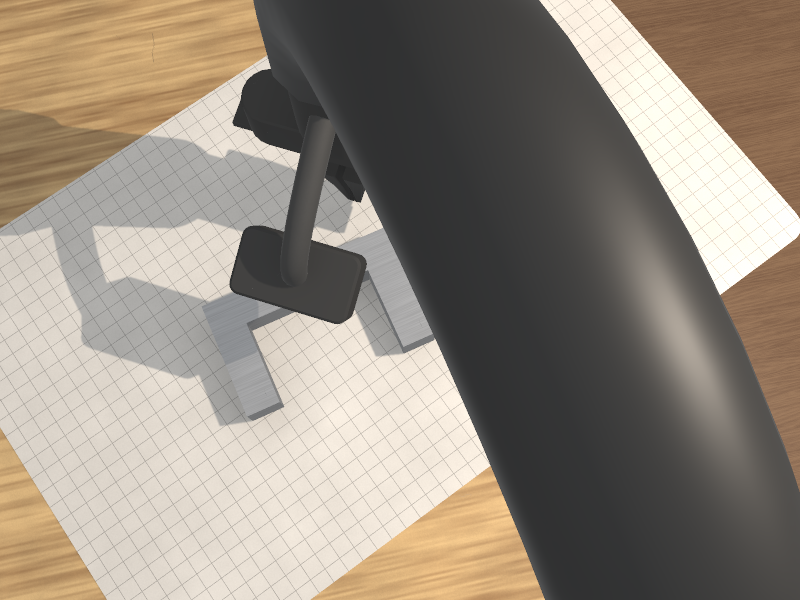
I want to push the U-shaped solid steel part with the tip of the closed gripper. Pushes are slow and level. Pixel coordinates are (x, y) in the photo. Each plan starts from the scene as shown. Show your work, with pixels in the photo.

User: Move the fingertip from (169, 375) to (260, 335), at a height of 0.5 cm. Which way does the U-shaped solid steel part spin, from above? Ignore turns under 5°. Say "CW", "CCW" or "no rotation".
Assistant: Center of mass: (313, 310)
The line of the push goes through the center of mass.
That leaves almost no lever to turn it.
Answer: no rotation

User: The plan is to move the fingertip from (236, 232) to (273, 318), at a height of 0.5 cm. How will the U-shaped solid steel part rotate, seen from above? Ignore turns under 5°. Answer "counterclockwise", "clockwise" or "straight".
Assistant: Center of mass: (313, 310)
Looking along the push, its line passes 2.5 cm right of the center of mass.
Pushing on the right turns it counterclockwise.
Answer: counterclockwise

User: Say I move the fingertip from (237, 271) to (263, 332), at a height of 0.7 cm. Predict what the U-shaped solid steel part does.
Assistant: Center of mass: (313, 310)
Looking along the push, its line passes 3.4 cm right of the center of mass.
Pushing on the right turns it counterclockwise.
Answer: It slides, and turns counterclockwise by about 25° (seen from above).

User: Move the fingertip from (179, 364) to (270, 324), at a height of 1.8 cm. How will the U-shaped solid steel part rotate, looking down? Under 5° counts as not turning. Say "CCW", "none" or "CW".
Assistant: Center of mass: (313, 310)
The line of the push goes through the center of mass.
That leaves almost no lever to turn it.
Answer: none

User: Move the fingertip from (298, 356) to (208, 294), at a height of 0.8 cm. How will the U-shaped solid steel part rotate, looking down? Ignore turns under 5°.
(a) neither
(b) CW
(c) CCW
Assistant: Center of mass: (313, 310)
Looking along the push, its line passes 2.9 cm left of the center of mass.
Pushing on the left turns it clockwise.
Answer: b

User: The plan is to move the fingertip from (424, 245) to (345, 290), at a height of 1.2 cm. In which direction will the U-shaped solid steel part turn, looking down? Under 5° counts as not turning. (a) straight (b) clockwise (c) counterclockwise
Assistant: Center of mass: (313, 310)
Looking along the push, its line passes 0.1 cm right of the center of mass.
That leaves almost no lever to turn it.
Answer: a

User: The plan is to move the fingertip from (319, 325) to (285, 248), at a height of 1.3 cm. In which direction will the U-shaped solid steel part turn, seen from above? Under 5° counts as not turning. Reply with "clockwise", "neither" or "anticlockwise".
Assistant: Center of mass: (313, 310)
Looking along the push, its line passes 0.1 cm left of the center of mass.
That leaves almost no lever to turn it.
Answer: neither
